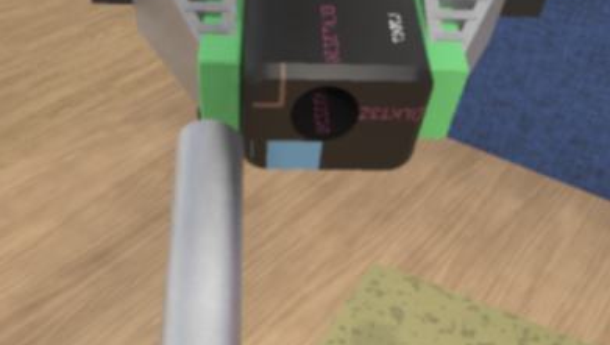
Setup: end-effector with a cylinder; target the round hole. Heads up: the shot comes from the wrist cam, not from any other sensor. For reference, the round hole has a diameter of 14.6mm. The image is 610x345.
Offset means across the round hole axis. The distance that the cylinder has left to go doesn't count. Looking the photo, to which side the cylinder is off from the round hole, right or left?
Left
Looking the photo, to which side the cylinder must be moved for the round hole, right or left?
Right
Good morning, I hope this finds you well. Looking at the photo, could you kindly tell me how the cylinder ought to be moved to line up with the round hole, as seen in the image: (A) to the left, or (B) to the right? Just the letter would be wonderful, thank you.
B
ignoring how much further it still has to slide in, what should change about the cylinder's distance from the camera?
make it closer
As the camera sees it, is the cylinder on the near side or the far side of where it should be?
the far side
